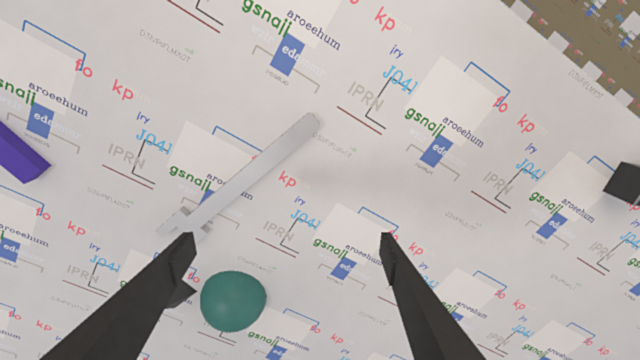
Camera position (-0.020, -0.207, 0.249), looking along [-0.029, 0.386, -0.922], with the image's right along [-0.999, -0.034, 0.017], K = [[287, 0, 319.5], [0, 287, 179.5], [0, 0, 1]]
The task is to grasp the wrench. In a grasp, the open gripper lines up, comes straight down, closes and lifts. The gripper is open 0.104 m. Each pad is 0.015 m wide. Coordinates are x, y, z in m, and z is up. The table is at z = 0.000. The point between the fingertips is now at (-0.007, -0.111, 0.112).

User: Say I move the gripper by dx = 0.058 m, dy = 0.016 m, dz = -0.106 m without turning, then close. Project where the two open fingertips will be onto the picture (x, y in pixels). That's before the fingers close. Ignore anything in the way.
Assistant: (177, 188) and (291, 189)

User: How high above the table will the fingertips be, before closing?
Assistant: 0.006 m

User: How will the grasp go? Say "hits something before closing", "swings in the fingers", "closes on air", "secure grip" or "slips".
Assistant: secure grip

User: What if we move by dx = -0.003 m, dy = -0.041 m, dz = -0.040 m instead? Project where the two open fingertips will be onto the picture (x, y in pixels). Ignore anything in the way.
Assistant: (215, 151) and (378, 152)

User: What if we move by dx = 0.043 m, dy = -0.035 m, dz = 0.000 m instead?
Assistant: (102, 184) and (305, 185)
